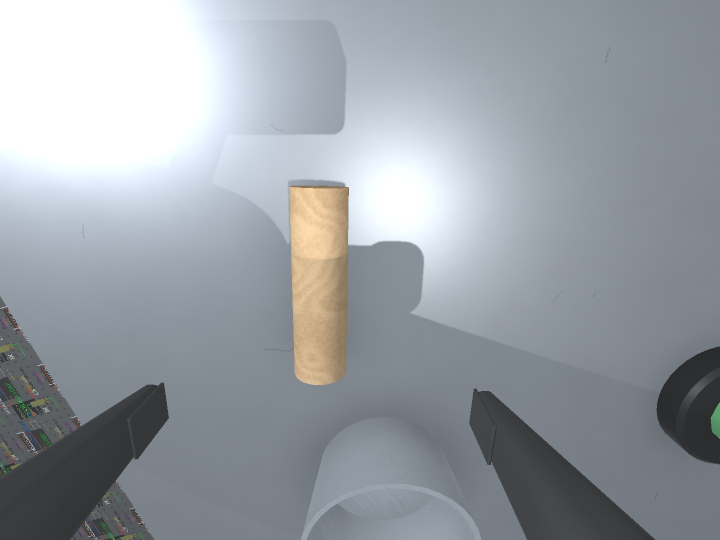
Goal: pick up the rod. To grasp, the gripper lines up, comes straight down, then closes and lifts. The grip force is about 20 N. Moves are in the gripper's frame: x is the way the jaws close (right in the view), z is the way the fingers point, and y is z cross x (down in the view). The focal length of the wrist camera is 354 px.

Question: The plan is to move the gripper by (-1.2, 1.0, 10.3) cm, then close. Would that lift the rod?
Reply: No
